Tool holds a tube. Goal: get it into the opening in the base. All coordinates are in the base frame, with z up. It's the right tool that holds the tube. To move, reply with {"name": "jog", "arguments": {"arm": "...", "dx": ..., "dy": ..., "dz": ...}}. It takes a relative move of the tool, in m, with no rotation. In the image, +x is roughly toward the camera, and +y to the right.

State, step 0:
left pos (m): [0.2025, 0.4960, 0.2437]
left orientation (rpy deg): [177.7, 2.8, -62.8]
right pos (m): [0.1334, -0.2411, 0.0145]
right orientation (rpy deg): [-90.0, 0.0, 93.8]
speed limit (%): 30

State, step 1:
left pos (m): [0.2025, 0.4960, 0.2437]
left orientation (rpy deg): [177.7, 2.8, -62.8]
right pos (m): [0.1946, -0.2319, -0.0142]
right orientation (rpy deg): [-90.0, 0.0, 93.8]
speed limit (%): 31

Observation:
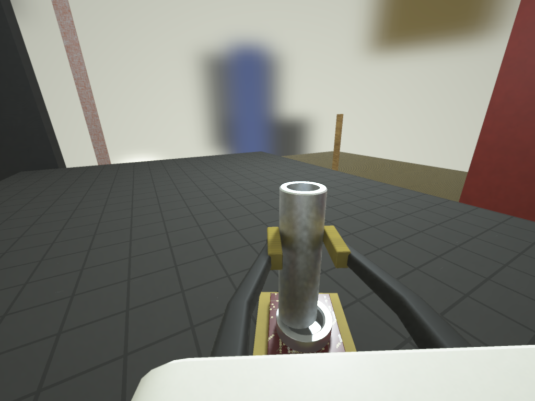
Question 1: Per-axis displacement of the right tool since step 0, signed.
[0.0612, 0.0092, -0.0287]

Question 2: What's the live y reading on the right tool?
-0.2319

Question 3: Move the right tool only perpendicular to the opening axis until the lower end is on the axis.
{"name": "jog", "arguments": {"arm": "right", "dx": 0.0016, "dy": 0.0057, "dz": 0.0000}}

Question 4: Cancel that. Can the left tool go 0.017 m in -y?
{"name": "jog", "arguments": {"arm": "left", "dx": 0.0000, "dy": -0.0170, "dz": 0.0000}}
